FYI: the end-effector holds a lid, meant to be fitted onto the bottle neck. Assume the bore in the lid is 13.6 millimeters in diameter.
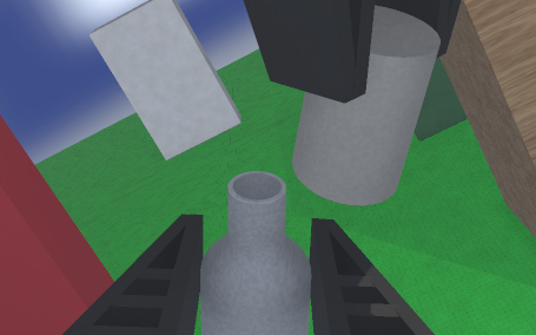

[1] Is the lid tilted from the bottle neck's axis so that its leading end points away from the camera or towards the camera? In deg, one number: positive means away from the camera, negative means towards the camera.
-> 6

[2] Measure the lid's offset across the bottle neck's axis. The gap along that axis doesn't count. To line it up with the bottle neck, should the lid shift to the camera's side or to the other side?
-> the other side

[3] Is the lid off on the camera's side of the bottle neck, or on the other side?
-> the camera's side

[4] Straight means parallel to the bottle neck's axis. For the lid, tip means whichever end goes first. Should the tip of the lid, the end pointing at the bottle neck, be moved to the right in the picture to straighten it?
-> Yes

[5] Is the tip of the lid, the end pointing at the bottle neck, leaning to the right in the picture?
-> No
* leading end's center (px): (344, 170)
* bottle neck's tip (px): (257, 186)
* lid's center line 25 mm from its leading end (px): (375, 42)
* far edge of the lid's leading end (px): (343, 140)
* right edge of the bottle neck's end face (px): (286, 187)
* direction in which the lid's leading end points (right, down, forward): [-0.12, 0.87, 0.49]
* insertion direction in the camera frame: [-0.01, 0.92, 0.39]

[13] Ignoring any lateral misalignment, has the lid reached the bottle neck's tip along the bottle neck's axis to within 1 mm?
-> no
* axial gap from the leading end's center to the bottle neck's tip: 13 mm
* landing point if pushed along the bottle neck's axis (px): (339, 230)
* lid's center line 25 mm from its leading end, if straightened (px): (355, 34)
